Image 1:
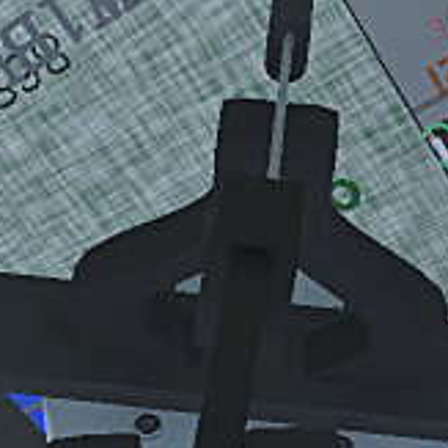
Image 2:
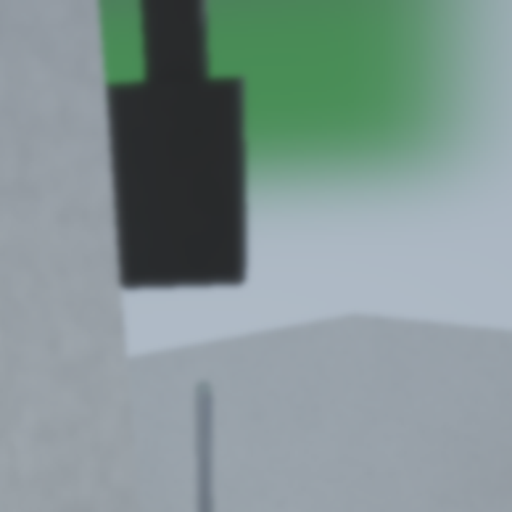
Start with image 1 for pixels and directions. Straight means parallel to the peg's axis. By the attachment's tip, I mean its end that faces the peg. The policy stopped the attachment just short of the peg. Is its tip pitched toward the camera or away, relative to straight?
Its tip is pitched toward the camera.

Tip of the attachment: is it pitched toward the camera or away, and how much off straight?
Toward, 3°

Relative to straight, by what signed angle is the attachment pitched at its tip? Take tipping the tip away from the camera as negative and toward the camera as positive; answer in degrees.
+3°

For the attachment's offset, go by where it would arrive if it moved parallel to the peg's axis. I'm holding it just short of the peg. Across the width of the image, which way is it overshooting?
To the left.

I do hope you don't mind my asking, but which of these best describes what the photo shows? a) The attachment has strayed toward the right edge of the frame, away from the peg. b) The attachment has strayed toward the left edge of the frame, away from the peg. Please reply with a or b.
b

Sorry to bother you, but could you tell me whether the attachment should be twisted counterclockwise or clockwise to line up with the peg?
Counterclockwise

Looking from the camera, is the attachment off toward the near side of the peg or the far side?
Near side

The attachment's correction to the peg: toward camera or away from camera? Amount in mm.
Away from camera, 4 mm.

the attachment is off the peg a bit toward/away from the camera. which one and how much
toward, 4 mm

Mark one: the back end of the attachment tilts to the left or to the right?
left

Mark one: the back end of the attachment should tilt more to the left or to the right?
right
